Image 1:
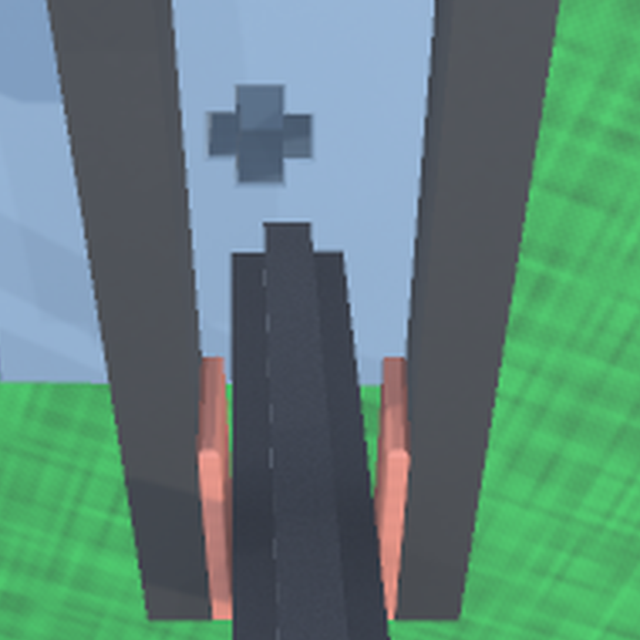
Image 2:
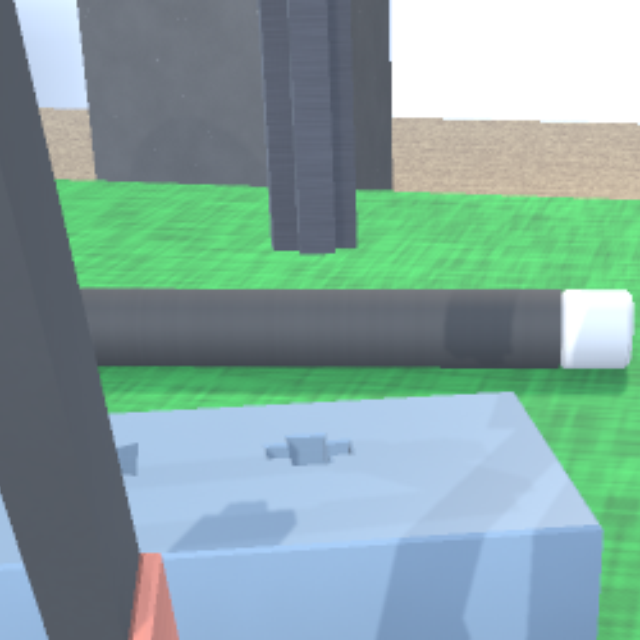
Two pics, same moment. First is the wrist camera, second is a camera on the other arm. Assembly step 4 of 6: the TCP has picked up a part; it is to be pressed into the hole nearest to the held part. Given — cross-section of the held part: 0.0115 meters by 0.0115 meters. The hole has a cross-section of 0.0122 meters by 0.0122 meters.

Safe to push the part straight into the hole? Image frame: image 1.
No. Swing the part's back end 2.2 degrees left, pivoting on its tip. Shift the part 4 mm left and 2 mm closer to the camera. Then push it straight in.
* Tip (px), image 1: [287, 272]
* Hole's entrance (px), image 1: [259, 137]
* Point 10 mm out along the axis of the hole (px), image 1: [257, 175]
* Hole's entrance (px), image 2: [308, 449]
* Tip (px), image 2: [314, 246]
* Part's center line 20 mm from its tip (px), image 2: [307, 90]
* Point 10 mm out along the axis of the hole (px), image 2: [305, 381]
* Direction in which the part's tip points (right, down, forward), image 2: [0.01, 0.89, 0.46]
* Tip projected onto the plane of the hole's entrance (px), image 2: [321, 439]
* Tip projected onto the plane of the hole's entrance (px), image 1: [289, 155]
